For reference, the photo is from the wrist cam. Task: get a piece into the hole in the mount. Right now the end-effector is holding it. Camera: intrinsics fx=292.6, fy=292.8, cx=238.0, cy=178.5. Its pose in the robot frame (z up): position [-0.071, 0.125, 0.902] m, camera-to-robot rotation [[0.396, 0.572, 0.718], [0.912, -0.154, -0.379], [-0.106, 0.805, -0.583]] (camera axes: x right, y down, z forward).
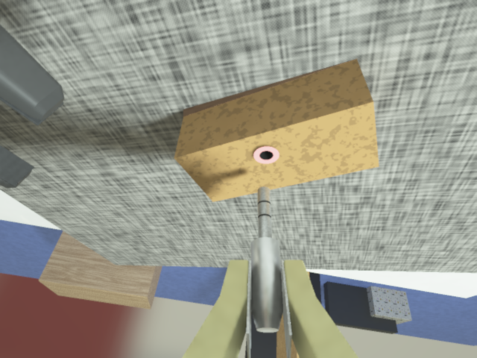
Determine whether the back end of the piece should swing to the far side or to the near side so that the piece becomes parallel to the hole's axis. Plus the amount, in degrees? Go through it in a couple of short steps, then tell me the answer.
Tip at (263, 188)
50 mm back along its center line: (266, 289)
If it were straight, that would be at (265, 290)
The difference has a component of 0.3 px to the near side
At about 0.78 px/mm, that's 0.3 / 0.78 = 0.4 mm
Its back end leans asin(0.4 / 50) = 0° that way
=> 0°

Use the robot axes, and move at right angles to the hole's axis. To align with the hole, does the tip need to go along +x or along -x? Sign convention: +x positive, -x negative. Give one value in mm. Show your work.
Move right ≈ 1.8 mm, along [0.32, 0.95, -0.07]
Move to the far side ≈ -9.4 mm, along [0.95, -0.31, 0.02]
x: 1.8 × 0.32 + -9.4 × 0.95 = -8.4 mm
=> -8.4

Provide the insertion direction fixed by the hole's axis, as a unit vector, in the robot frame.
[0.00, -0.08, -1.00]

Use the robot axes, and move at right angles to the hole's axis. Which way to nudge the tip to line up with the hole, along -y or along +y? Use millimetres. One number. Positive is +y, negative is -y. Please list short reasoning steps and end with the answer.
Move right ≈ 1.8 mm, along [0.32, 0.95, -0.07]
Move to the far side ≈ -9.4 mm, along [0.95, -0.31, 0.02]
y: 1.8 × 0.95 + -9.4 × -0.31 = 4.6 mm
=> 4.6

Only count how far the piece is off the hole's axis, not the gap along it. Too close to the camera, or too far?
Too far.

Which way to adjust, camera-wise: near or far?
Near.

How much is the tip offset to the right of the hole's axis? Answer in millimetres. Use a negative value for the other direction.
-1.8

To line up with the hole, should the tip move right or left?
right

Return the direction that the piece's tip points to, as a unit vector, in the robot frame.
[0.00, -0.08, -1.00]

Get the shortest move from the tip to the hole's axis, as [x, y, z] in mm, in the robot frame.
[-8.3, 4.6, -0.3]

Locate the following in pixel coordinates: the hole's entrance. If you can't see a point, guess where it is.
(266, 155)

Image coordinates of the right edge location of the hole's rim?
(273, 155)

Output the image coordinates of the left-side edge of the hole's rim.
(259, 155)

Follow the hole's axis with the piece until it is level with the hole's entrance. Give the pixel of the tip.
(263, 167)

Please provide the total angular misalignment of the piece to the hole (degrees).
1°
